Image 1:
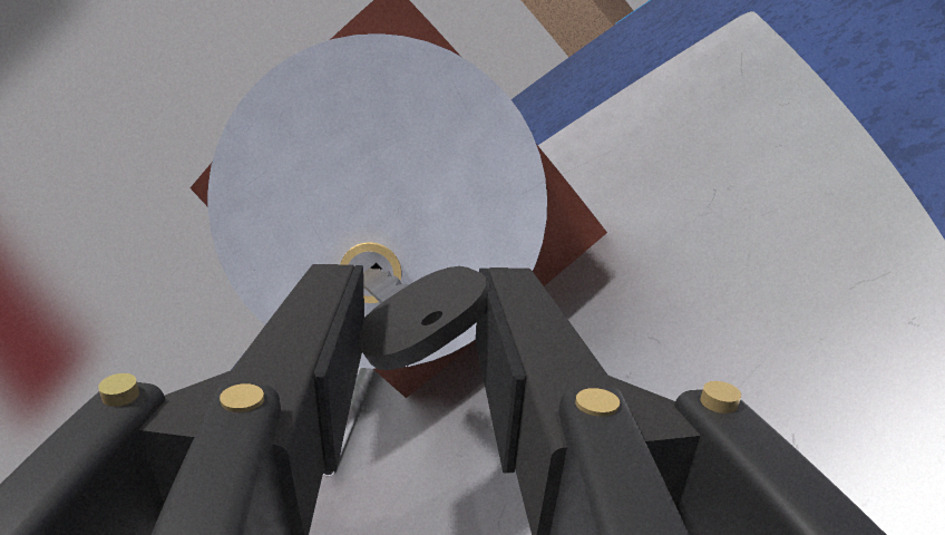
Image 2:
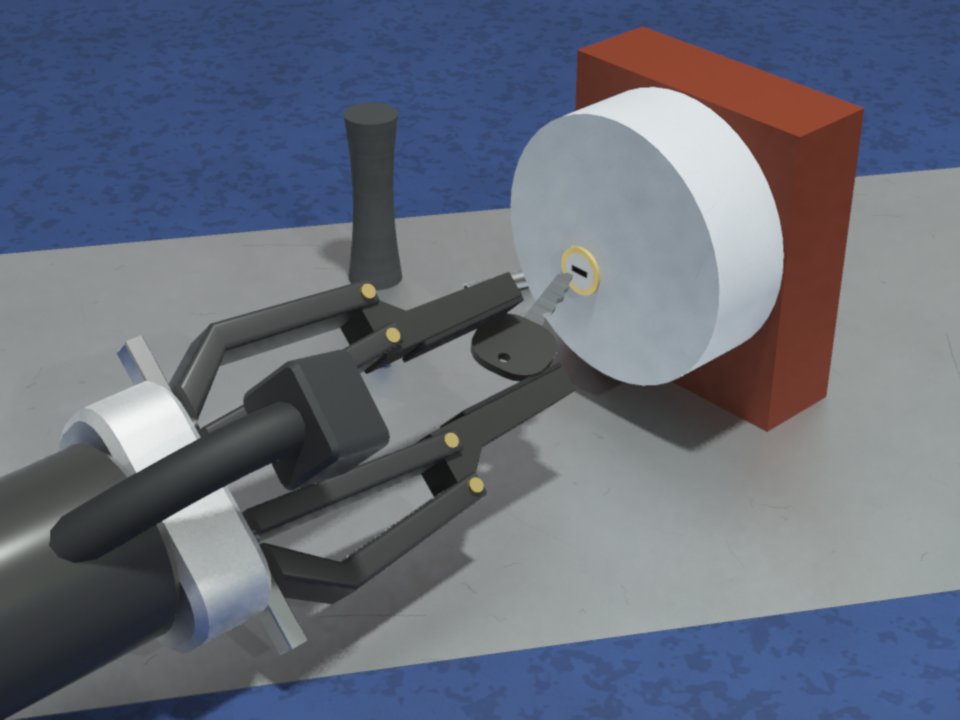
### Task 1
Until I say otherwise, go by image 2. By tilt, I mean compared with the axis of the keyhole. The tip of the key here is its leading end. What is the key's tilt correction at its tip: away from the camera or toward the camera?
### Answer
The tip needs 11° toward the camera.
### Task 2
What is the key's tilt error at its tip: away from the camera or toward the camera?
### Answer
The tip is off by 11° away from the camera.
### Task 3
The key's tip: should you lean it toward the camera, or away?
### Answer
toward
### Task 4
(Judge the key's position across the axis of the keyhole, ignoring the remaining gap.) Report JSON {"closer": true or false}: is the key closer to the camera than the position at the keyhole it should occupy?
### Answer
{"closer": true}
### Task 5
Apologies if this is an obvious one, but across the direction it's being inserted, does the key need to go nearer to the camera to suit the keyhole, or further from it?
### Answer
further
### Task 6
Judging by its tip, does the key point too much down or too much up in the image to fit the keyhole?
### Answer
up
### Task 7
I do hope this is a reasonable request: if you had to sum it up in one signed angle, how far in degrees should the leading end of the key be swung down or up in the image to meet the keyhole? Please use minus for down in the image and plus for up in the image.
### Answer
-18°
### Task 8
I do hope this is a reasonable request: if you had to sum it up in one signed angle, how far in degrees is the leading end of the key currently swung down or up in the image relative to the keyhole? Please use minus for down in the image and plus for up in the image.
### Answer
+18°
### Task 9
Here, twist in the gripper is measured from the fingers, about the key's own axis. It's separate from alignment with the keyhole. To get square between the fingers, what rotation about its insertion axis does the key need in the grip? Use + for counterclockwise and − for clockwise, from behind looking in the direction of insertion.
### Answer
-30°
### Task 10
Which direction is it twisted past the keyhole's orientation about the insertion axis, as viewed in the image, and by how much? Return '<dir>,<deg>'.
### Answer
clockwise,15
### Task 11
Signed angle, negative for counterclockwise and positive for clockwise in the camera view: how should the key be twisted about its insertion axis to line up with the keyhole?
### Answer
-15°
